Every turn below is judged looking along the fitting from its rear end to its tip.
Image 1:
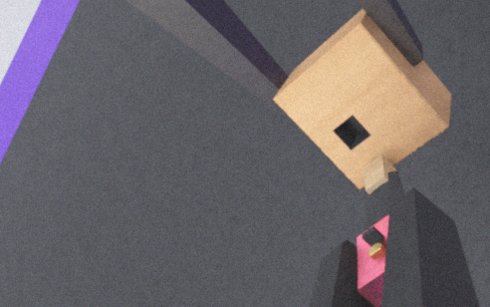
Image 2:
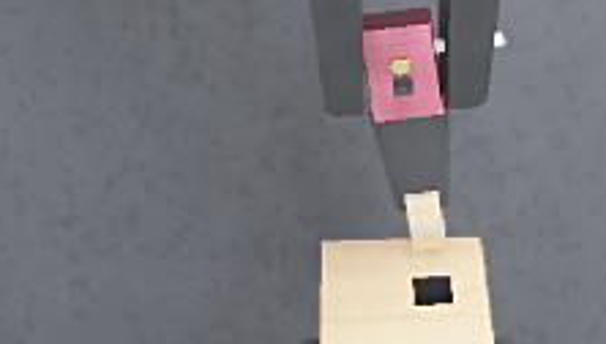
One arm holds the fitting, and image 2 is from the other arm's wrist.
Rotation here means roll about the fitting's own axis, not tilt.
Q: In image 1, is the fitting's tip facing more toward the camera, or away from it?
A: away
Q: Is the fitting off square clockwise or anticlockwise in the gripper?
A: clockwise
